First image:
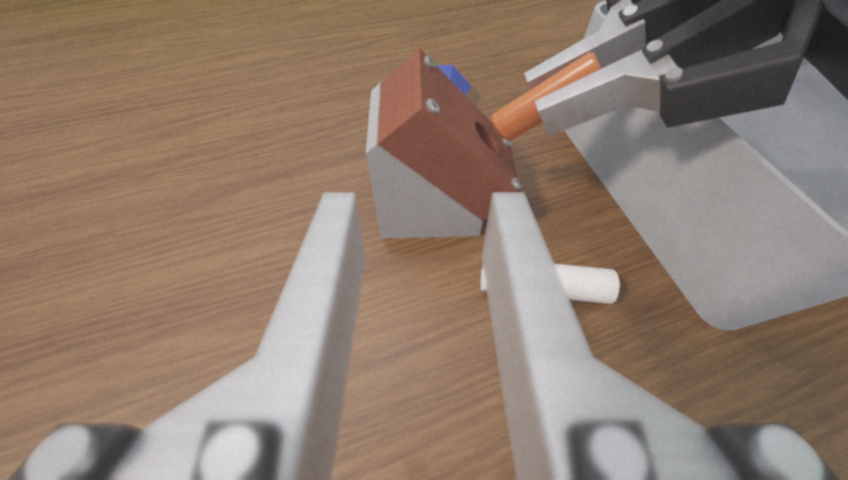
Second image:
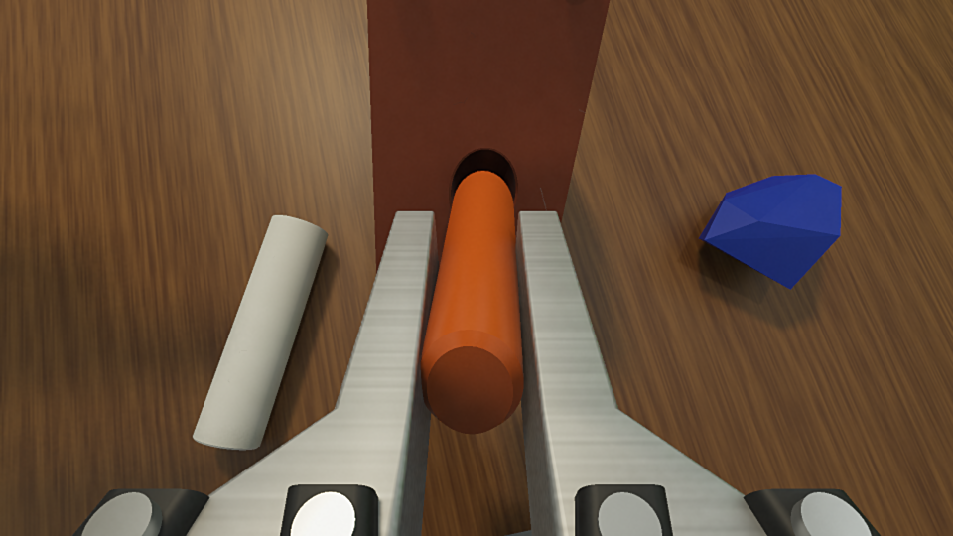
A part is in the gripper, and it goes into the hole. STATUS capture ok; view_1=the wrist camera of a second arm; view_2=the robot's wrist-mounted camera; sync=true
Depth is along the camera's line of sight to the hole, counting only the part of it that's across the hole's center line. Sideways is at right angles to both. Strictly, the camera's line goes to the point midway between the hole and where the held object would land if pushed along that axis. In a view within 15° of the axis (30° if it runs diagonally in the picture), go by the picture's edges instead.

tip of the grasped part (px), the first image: (499, 129)
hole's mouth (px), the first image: (486, 136)
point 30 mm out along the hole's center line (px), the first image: (545, 98)
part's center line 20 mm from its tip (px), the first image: (540, 104)
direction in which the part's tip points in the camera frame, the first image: [-0.75, 0.36, 0.56]
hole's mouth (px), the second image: (483, 193)
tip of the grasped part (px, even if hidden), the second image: (483, 209)
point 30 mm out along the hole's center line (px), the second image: (484, 270)
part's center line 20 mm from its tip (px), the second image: (479, 265)
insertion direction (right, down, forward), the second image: [0.01, -0.54, 0.84]
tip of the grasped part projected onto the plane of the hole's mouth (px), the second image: (483, 195)
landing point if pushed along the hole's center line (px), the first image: (487, 137)
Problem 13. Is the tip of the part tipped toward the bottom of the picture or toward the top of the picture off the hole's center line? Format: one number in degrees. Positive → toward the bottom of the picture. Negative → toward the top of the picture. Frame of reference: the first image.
-2.6
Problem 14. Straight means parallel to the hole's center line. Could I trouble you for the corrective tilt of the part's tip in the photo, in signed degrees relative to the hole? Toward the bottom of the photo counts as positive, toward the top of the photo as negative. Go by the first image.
+2.6°
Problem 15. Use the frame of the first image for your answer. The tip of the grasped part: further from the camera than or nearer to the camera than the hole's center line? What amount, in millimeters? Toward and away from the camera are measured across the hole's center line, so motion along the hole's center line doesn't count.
0.3 mm further
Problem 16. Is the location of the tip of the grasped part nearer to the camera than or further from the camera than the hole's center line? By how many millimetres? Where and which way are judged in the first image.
0.3 mm further
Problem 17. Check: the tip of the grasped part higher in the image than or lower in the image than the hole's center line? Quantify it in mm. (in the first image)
0.3 mm lower
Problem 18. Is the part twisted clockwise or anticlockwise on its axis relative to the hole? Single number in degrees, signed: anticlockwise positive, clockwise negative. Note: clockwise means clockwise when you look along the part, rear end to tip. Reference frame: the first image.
5.3
